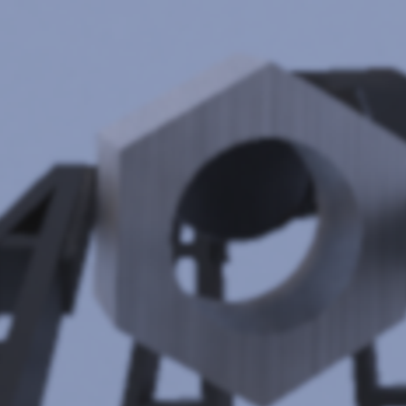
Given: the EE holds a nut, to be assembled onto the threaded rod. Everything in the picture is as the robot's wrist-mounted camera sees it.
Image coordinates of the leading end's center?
(231, 210)
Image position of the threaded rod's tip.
(231, 165)
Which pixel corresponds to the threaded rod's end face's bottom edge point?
(231, 240)
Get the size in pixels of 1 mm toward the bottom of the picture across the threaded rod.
10.3
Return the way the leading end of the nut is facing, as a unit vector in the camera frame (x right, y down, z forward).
[-0.26, 0.02, 0.97]
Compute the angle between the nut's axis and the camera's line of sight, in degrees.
16°
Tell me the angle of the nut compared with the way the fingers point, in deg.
22°
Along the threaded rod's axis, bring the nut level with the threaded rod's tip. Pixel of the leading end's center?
(246, 203)
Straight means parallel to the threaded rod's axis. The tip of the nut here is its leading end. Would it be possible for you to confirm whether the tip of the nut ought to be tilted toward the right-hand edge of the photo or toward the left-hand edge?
It ought to be tilted toward the right-hand edge.
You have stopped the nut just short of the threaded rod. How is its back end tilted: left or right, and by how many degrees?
Right, 25°
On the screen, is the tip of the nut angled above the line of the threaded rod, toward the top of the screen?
Yes
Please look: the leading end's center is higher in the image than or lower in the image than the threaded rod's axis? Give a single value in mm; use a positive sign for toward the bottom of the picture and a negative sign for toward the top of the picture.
3.7
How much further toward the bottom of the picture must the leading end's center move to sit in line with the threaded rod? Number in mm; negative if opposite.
-3.7
